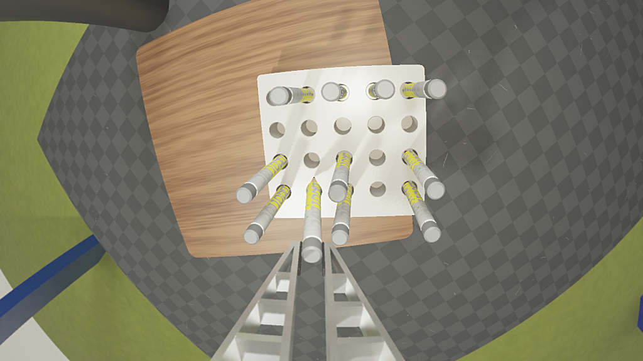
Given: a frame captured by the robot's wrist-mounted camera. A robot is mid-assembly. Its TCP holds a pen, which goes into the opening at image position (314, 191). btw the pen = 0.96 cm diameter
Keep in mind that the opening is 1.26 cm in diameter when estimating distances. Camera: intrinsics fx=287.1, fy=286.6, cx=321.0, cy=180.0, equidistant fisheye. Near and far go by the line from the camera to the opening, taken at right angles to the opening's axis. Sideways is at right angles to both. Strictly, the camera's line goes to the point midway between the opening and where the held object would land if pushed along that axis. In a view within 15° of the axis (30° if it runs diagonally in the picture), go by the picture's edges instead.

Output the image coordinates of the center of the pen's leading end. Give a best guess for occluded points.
[314, 177]
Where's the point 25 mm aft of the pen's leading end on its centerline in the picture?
[313, 190]
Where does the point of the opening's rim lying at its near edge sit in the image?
[317, 184]
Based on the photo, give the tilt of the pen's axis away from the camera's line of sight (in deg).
21
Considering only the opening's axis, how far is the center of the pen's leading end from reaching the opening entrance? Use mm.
1.4 mm
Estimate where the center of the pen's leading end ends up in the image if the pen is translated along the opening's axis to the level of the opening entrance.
[314, 176]
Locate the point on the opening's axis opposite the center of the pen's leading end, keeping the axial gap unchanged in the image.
[313, 192]
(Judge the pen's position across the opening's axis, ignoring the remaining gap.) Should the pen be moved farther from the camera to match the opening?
Yes
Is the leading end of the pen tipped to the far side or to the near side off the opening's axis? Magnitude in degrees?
1° to the near side
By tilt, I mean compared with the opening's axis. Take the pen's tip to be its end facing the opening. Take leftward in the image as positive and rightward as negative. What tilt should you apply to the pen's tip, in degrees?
-9°
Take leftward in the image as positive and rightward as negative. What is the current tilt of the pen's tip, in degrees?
9°
